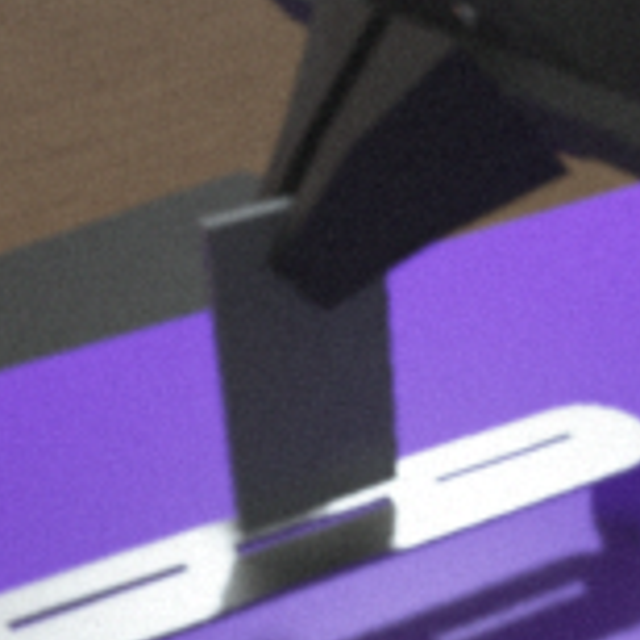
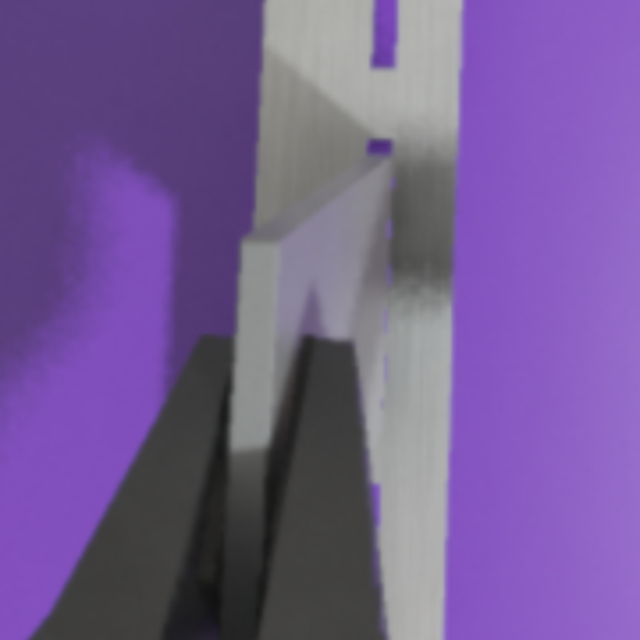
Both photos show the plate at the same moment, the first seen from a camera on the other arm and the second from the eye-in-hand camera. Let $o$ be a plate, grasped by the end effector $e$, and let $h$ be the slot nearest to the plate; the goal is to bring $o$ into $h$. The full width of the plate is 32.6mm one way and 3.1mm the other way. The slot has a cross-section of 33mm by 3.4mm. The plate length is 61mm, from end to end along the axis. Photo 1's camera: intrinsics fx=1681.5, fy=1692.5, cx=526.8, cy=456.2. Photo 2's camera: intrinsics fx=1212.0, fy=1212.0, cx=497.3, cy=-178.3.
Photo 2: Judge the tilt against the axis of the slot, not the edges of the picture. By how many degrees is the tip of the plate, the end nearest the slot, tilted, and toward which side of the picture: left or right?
2° to the right
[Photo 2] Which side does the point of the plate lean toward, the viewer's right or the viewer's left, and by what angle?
The viewer's right, 2°
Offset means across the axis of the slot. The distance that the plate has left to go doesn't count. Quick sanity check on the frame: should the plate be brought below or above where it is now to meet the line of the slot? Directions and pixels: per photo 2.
Above
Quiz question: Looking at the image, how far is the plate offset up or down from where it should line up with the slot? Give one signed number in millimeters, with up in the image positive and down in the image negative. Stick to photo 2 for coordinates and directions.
-1 mm
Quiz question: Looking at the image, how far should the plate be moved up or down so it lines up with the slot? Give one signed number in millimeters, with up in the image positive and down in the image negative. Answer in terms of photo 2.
+1 mm
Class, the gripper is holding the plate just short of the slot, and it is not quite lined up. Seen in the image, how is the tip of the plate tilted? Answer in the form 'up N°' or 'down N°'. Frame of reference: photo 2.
down 2°
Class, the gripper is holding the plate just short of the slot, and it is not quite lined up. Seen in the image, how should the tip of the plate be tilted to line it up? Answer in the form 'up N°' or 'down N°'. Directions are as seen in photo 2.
up 2°
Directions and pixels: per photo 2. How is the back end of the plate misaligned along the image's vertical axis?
Tilted up
